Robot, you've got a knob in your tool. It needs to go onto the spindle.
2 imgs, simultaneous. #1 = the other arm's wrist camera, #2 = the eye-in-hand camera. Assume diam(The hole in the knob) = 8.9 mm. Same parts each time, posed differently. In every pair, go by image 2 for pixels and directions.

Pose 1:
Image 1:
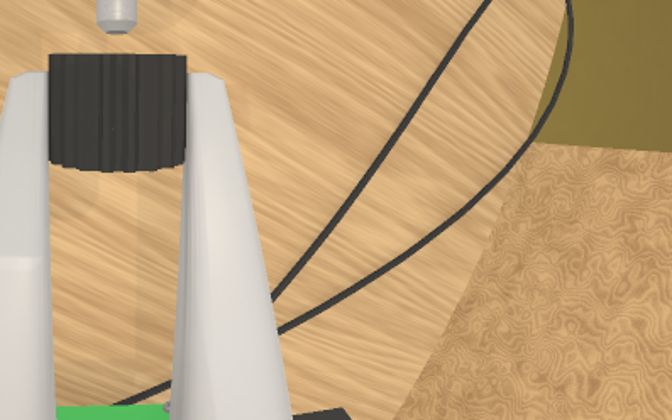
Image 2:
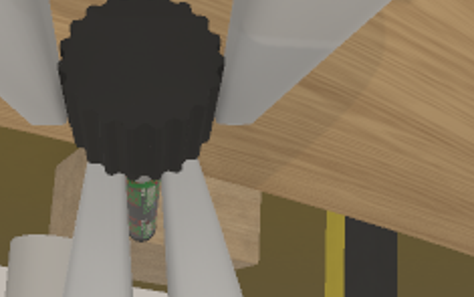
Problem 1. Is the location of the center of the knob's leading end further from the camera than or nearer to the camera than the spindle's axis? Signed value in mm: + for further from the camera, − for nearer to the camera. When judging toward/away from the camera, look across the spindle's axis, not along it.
-2
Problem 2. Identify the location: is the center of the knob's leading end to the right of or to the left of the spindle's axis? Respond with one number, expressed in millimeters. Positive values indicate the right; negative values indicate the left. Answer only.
0

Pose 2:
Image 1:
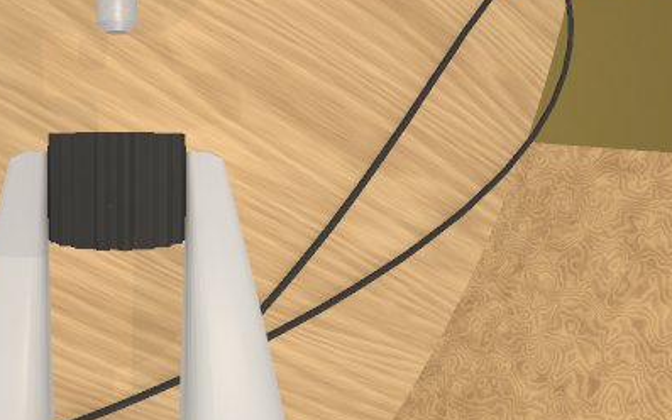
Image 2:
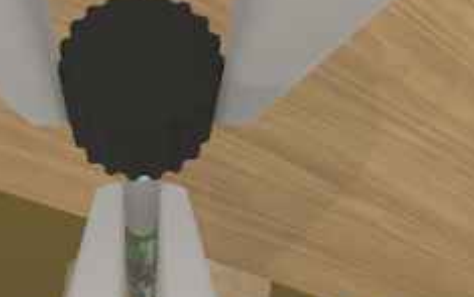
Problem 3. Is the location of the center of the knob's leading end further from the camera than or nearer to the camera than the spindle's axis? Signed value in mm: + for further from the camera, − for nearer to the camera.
0
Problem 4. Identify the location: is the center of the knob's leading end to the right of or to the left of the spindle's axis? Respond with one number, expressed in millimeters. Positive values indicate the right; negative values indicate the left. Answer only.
0

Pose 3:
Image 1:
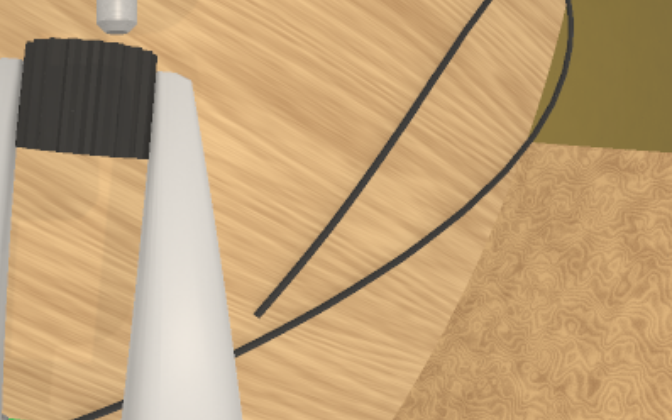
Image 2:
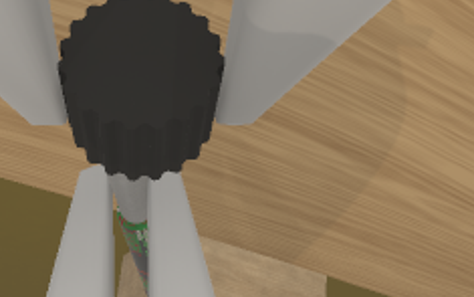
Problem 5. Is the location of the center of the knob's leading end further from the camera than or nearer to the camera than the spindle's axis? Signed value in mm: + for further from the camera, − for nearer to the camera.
1
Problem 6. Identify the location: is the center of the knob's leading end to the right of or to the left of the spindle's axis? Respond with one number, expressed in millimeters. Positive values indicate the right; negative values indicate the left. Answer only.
6

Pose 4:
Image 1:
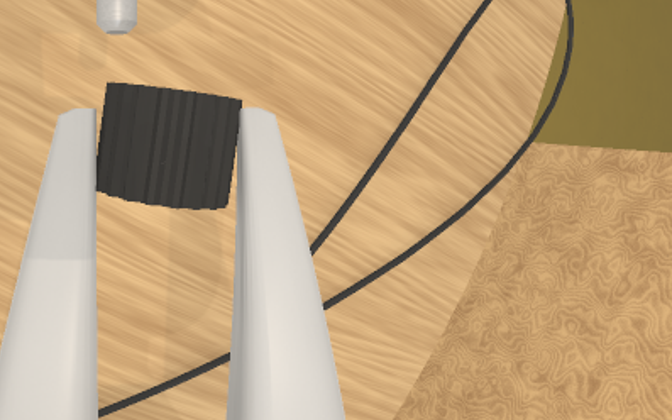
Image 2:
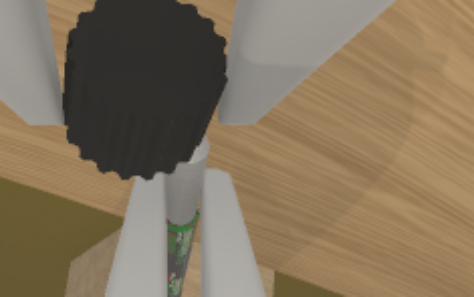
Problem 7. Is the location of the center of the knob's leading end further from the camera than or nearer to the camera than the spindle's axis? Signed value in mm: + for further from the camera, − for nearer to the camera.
-2
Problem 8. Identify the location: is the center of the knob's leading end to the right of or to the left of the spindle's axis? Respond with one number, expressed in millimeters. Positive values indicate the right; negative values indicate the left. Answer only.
-12

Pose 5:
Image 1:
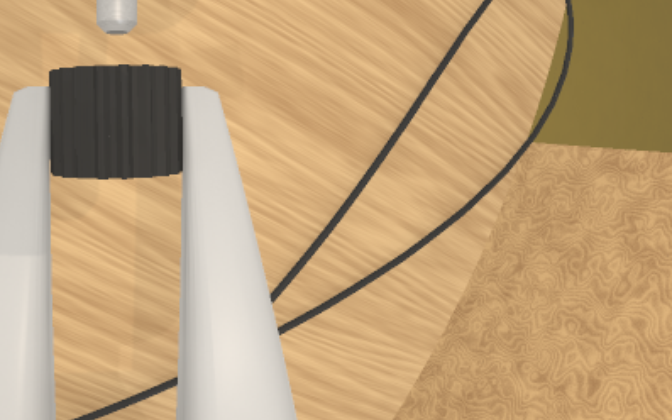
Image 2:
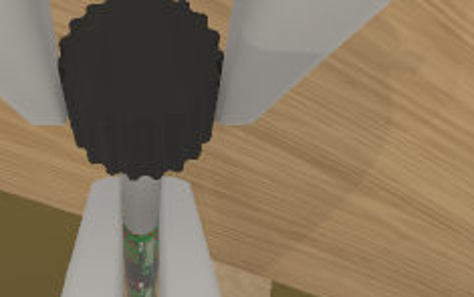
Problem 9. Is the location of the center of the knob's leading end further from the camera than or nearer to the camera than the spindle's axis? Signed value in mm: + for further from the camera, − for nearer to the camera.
4
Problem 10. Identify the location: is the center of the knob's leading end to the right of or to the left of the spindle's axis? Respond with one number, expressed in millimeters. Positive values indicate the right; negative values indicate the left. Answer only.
0
